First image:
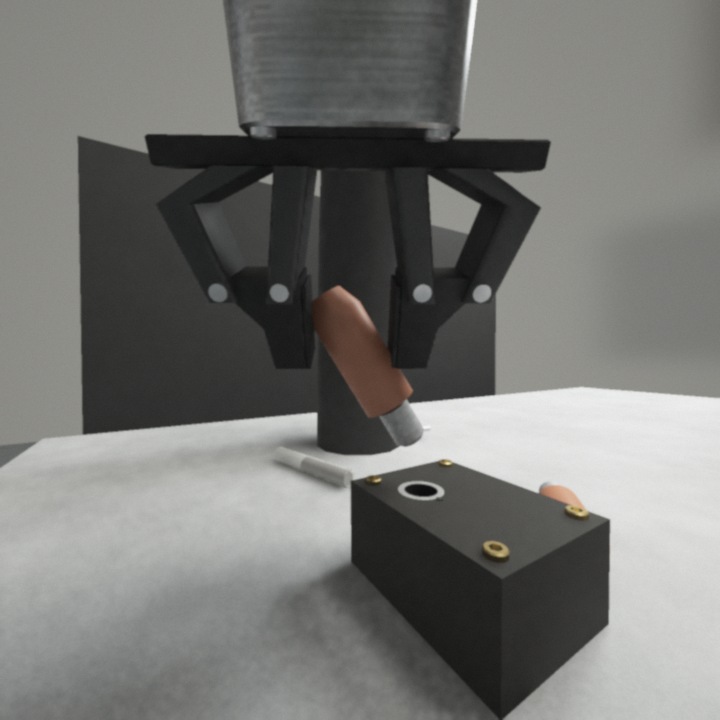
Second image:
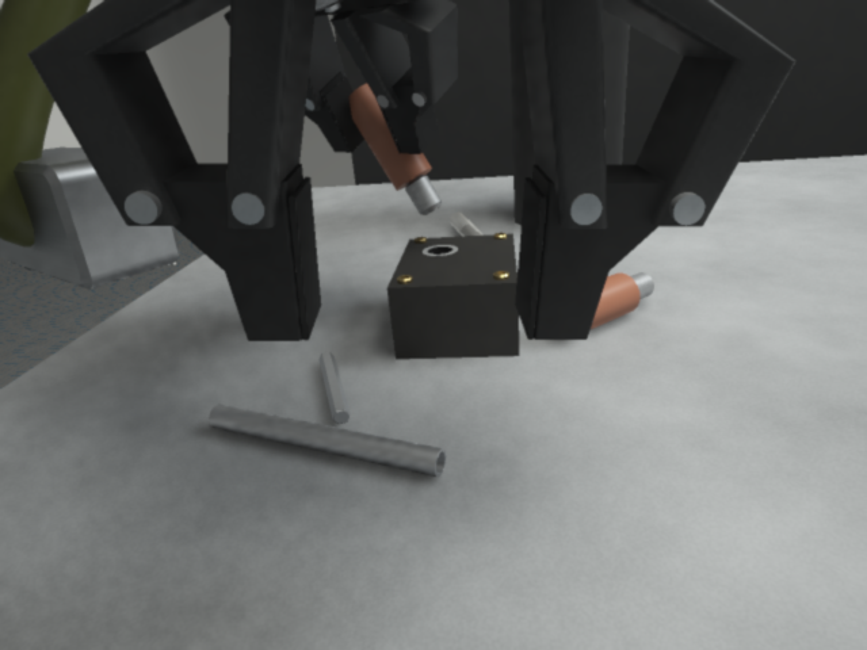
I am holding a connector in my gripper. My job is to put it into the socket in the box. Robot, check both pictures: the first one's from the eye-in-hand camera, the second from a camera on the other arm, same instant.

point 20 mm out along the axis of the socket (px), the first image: (421, 426)
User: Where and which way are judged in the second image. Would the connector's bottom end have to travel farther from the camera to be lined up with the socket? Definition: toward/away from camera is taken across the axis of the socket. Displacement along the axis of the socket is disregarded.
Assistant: no
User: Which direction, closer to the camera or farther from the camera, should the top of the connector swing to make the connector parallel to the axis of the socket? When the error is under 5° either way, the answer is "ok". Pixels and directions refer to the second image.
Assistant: closer
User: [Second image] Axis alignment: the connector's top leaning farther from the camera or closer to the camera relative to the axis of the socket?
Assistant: farther
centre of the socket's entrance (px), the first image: (420, 490)
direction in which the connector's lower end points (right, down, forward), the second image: [0.52, 0.84, 0.11]
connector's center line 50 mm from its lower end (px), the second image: (364, 97)
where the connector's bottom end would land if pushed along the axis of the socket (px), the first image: (412, 489)
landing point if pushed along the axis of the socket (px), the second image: (436, 249)
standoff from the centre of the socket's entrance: 15.6 mm
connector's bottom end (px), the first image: (412, 440)
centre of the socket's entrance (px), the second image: (440, 250)
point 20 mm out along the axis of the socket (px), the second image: (436, 200)
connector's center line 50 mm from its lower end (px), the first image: (329, 302)
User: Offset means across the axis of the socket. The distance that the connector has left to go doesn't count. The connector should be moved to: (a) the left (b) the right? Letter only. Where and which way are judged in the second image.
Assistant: b
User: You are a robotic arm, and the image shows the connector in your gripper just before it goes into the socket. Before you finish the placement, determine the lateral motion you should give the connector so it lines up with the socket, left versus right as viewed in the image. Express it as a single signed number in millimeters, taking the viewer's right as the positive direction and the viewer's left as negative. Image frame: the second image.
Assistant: +1.6 mm
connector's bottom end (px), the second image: (432, 210)
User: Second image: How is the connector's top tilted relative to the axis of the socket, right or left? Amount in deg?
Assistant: left, 27°
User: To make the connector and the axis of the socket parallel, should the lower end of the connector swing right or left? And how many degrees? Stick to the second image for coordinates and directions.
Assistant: left, 27°
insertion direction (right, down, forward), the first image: [0.00, 1.00, 0.02]
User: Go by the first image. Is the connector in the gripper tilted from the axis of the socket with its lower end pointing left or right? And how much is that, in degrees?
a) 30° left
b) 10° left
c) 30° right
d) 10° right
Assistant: c
